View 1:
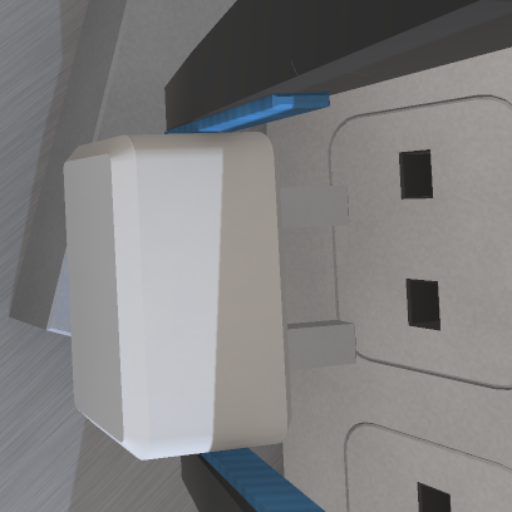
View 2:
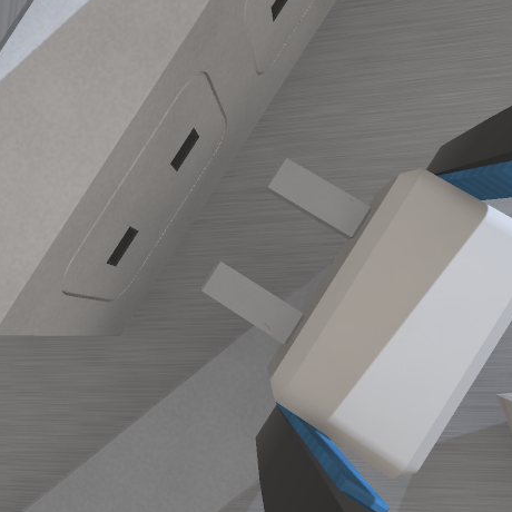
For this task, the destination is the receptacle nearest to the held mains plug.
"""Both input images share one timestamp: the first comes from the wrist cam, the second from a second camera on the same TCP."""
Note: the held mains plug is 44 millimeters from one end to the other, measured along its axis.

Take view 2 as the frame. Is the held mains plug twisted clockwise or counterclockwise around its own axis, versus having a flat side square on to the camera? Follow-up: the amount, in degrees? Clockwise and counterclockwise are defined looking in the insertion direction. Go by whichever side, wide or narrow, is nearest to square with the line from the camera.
clockwise, 5 degrees
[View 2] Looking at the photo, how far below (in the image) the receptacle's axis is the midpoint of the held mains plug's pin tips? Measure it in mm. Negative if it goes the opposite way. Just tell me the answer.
-5
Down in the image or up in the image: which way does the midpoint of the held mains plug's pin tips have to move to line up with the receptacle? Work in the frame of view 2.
down
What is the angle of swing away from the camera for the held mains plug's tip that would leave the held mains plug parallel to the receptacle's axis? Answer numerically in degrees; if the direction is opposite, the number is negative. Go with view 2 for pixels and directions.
7
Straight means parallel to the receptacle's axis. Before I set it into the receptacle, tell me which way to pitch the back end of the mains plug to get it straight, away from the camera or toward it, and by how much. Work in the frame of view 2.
Toward the camera by 7°
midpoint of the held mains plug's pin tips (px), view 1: (345, 272)
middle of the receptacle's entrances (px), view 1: (419, 239)
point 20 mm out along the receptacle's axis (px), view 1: (326, 245)
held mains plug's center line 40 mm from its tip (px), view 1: (113, 289)
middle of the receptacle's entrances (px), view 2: (154, 198)
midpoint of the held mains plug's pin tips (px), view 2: (242, 223)
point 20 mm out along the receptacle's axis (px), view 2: (242, 253)
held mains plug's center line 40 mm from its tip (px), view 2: (442, 347)
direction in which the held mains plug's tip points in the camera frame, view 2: [-0.83, -0.53, 0.19]
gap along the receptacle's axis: 17 mm
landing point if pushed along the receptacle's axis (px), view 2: (166, 177)
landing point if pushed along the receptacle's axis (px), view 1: (424, 266)
